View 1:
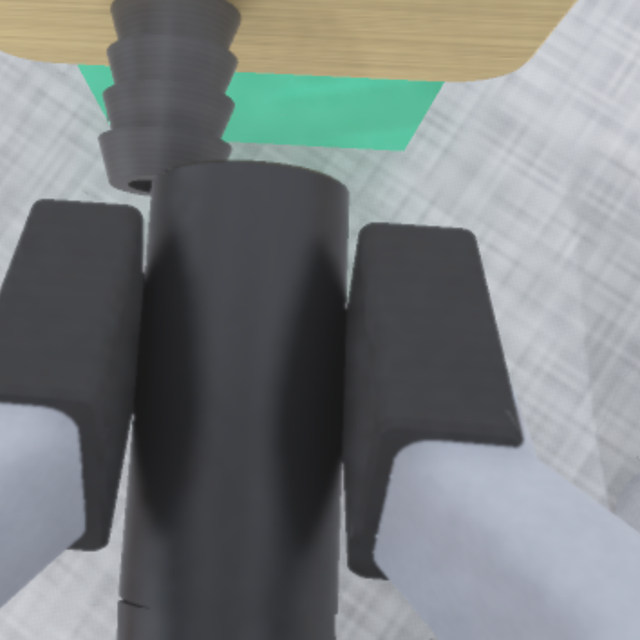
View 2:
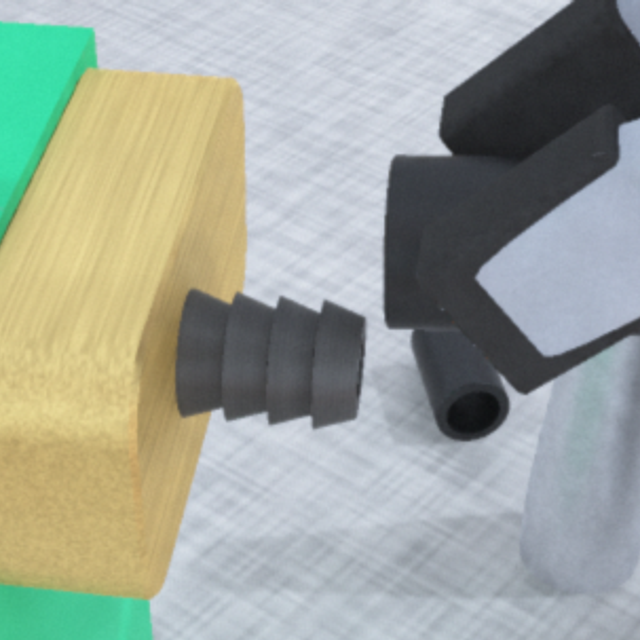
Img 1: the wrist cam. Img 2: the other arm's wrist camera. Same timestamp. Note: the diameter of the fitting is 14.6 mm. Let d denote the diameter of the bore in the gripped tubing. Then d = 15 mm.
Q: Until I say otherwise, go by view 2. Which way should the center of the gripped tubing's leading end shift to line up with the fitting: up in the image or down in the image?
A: down

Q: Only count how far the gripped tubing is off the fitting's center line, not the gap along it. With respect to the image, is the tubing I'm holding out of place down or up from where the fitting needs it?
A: up

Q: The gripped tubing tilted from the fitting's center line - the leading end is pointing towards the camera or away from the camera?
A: away

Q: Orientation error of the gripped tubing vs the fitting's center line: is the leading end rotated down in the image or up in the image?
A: down

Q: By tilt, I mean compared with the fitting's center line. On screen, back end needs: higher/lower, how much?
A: Lower, 3°
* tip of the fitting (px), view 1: [161, 187]
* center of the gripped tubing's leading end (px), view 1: [250, 188]
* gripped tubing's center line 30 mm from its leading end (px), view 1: [231, 515]
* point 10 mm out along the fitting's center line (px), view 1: [153, 279]
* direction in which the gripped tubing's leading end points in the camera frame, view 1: [0.07, -0.97, 0.25]
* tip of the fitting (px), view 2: [360, 368]
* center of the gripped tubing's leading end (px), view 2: [390, 243]
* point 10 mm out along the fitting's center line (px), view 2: [449, 376]
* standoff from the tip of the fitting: 1.8 mm
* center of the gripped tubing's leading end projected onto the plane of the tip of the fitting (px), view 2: [373, 241]
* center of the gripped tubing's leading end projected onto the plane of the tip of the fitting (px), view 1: [251, 170]

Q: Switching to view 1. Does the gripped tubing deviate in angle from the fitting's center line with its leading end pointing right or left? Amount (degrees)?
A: 0°

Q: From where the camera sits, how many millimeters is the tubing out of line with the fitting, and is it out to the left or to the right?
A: 9.0 mm, to the right

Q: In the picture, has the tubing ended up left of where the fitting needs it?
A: No
